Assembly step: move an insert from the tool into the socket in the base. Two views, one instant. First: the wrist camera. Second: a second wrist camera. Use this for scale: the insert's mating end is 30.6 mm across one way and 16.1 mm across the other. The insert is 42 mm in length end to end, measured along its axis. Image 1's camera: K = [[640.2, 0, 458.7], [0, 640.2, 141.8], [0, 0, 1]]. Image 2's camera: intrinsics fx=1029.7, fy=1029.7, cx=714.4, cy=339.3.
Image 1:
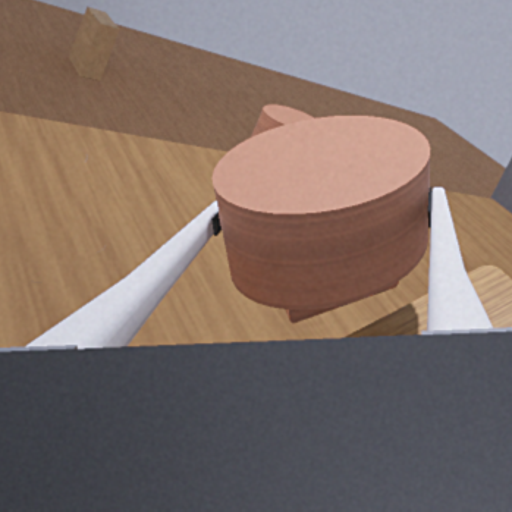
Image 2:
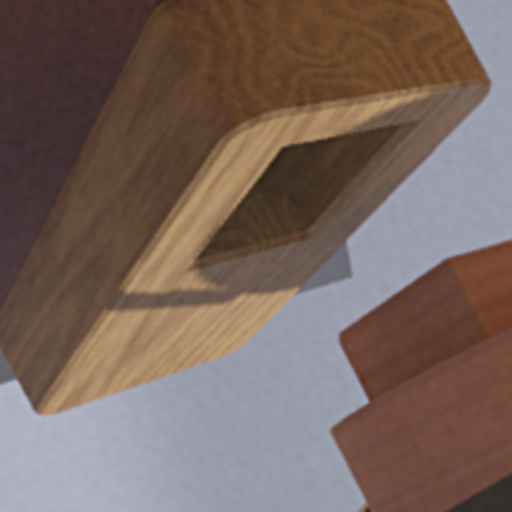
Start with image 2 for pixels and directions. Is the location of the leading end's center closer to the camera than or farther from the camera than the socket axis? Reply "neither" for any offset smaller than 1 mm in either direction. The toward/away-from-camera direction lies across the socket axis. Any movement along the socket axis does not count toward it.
farther
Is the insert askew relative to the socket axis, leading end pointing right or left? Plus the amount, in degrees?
1 deg right
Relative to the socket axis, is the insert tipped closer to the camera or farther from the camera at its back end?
farther
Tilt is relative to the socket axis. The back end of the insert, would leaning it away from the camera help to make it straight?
No
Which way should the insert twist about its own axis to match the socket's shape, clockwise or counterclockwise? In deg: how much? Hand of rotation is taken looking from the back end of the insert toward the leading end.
7 deg counterclockwise
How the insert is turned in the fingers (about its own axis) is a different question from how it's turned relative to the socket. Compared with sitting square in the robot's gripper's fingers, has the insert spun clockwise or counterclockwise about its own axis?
counterclockwise
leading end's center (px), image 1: (336, 287)
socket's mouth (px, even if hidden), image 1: (311, 419)
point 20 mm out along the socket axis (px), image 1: (300, 365)
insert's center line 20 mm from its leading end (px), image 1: (331, 230)
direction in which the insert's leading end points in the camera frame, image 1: [-0.04, 0.86, 0.52]
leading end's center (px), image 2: (426, 285)
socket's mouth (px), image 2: (300, 198)
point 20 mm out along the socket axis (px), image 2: (376, 337)
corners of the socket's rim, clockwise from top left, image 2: (287, 149), (413, 124), (310, 236), (194, 267)
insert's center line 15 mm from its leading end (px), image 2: (469, 370)
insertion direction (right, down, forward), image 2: [-0.48, -0.88, 0.01]
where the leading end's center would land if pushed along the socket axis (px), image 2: (393, 224)
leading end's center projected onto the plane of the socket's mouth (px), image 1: (340, 314)
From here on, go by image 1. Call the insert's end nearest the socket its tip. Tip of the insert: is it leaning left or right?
Left.
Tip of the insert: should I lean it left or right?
Right.
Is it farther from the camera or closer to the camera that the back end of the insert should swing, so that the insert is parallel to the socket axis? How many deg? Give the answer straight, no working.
1 deg closer
